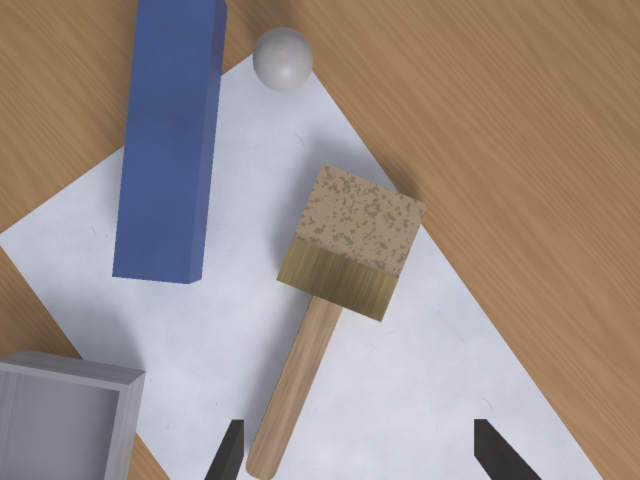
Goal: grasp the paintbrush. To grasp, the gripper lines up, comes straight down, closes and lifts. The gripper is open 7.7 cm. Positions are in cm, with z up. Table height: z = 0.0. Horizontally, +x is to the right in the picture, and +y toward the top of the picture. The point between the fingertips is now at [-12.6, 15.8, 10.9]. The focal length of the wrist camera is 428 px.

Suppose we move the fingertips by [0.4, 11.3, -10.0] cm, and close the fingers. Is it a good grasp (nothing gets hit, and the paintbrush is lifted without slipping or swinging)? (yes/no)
no
